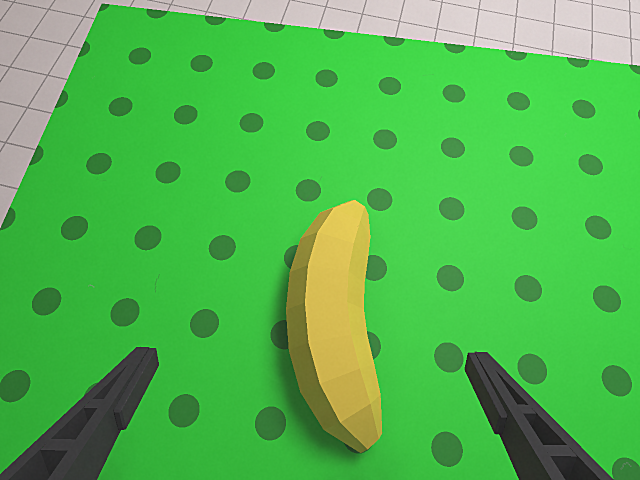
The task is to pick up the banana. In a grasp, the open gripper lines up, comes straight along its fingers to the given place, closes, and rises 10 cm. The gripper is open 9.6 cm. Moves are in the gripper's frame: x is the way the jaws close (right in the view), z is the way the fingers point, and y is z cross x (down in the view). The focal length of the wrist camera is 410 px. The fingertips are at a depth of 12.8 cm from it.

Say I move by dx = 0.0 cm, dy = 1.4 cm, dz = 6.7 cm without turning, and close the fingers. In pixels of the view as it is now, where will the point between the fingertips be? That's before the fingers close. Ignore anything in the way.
(313, 288)

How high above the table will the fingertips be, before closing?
1.2 cm

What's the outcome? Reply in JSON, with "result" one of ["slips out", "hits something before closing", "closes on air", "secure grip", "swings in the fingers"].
{"result": "secure grip"}

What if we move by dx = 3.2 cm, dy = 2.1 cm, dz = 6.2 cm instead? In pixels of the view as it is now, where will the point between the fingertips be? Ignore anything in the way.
(380, 307)

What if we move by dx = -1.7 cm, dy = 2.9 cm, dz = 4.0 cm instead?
(274, 348)
